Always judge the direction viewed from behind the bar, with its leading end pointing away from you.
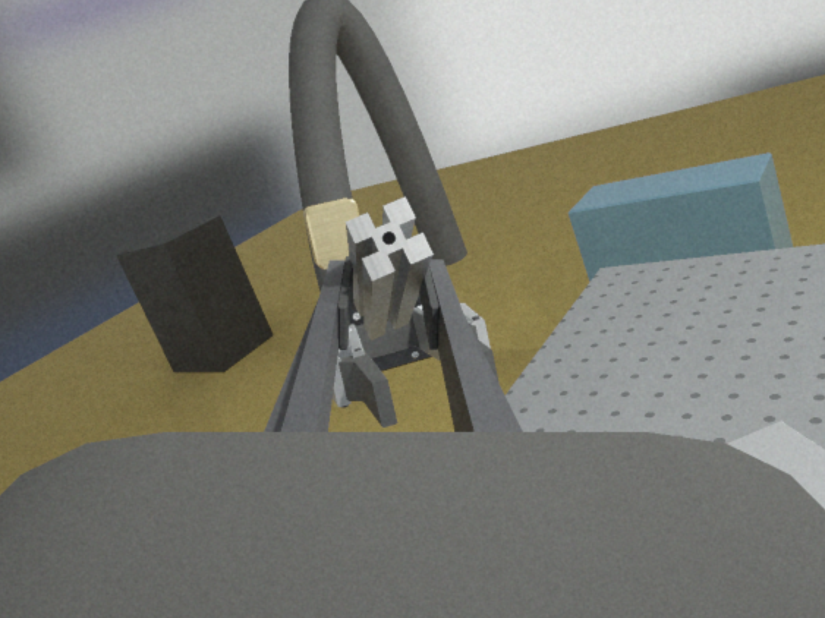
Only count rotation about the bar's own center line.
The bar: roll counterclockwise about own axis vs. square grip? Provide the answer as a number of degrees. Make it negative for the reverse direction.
24

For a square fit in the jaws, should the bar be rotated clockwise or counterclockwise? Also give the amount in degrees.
clockwise, 24°
